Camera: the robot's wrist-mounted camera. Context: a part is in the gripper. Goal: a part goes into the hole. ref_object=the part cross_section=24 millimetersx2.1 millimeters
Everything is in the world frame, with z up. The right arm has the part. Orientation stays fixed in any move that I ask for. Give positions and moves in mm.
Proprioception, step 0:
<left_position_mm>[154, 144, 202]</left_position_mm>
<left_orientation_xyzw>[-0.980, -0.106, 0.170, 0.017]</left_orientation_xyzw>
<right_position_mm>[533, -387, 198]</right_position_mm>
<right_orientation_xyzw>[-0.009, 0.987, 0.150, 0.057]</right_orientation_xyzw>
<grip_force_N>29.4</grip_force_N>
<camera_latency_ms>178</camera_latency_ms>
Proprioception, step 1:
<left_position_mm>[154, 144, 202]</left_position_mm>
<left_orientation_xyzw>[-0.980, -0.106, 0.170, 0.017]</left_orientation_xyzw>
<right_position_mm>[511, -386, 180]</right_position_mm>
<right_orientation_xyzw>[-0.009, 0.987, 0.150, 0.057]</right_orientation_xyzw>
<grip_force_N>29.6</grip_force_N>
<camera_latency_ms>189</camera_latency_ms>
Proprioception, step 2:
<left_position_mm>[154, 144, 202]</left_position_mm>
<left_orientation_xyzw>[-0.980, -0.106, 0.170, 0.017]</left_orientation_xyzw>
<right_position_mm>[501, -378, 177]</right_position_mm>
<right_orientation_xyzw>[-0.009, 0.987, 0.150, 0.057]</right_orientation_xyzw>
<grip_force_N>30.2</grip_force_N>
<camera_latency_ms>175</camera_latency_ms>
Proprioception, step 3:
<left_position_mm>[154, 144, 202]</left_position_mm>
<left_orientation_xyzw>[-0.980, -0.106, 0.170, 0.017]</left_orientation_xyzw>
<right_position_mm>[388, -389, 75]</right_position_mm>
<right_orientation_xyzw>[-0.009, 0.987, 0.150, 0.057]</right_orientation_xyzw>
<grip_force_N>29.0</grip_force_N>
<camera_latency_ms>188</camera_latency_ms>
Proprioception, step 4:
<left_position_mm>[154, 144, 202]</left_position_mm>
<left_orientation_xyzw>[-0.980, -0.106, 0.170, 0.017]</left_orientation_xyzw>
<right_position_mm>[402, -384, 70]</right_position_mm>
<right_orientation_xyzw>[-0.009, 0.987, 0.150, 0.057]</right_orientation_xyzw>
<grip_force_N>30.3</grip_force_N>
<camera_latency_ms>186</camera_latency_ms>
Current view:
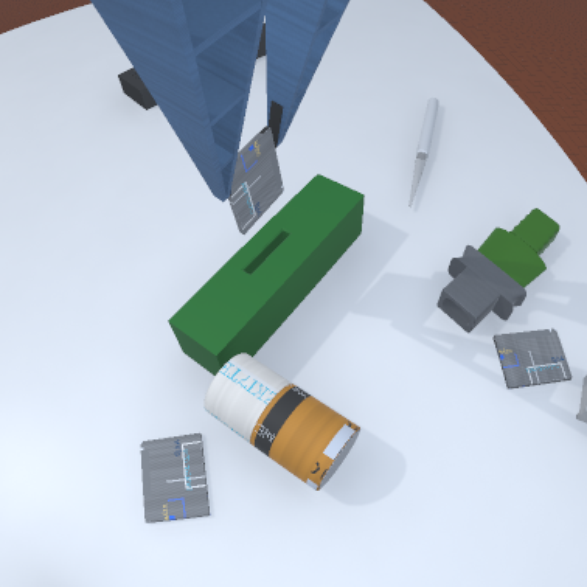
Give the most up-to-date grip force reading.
30.3 N
